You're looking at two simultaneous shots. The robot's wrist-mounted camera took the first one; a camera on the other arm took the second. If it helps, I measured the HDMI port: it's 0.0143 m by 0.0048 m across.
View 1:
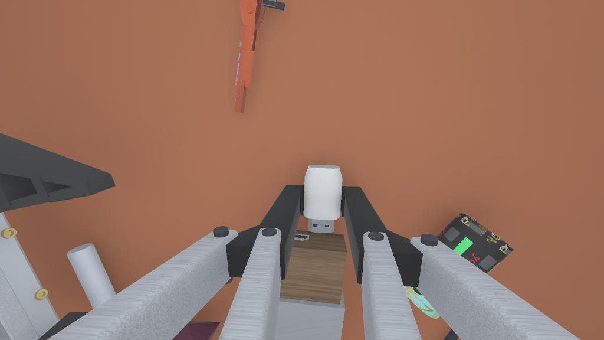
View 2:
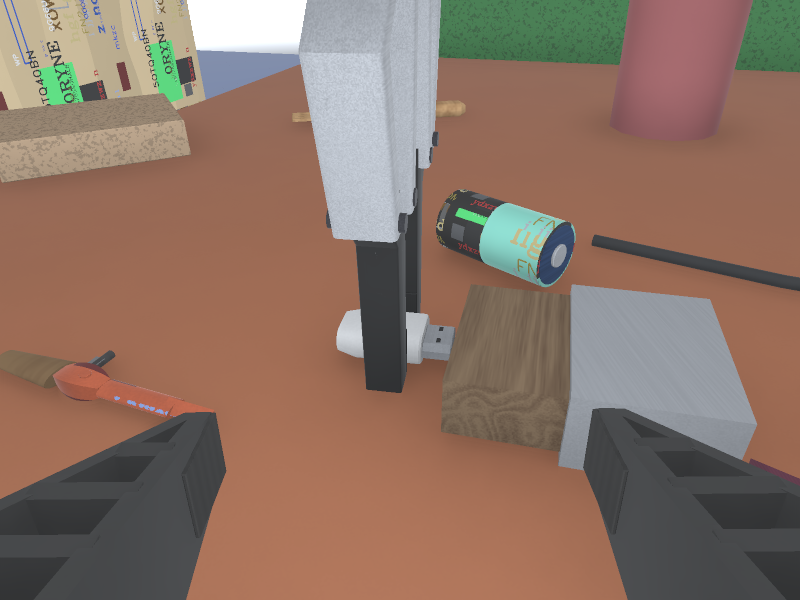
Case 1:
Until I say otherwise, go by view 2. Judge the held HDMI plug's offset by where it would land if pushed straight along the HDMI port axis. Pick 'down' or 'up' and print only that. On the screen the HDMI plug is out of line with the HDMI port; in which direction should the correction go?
down
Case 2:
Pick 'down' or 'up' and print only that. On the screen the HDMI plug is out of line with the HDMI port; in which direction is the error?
up
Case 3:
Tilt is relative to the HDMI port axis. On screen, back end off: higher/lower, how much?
Lower, 2°
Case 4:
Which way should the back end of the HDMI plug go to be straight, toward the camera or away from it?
Away from the camera, by 2°.
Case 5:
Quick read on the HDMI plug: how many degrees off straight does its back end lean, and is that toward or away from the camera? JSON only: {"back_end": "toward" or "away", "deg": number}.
{"back_end": "toward", "deg": 2}
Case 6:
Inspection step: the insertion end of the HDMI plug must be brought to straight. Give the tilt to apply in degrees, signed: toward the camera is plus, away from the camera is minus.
2°
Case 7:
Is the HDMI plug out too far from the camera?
Yes
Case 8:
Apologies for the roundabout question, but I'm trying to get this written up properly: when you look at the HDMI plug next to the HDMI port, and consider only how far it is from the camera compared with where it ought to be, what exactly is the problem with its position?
It's too far from the camera
